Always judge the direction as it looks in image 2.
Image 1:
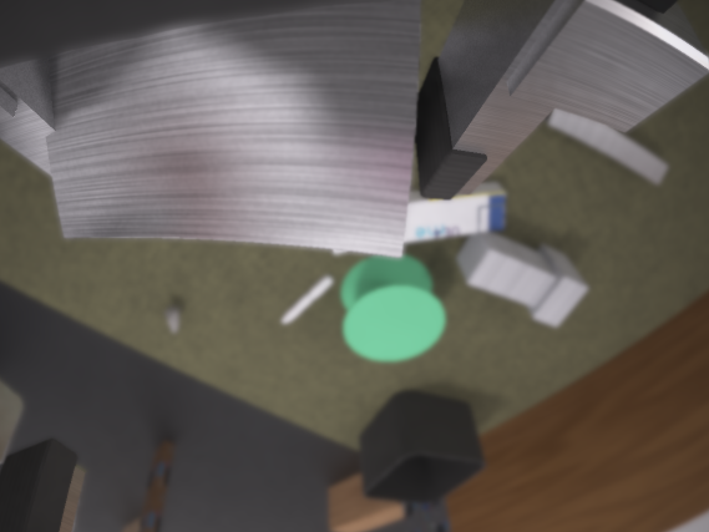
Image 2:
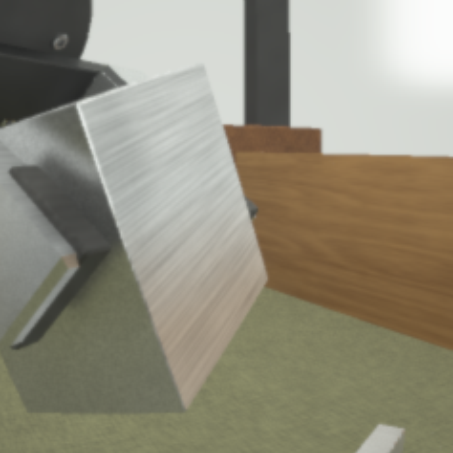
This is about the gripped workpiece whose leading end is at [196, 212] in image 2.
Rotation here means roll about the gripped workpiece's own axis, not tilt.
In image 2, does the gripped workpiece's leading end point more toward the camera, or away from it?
toward

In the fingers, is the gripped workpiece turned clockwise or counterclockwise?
counterclockwise
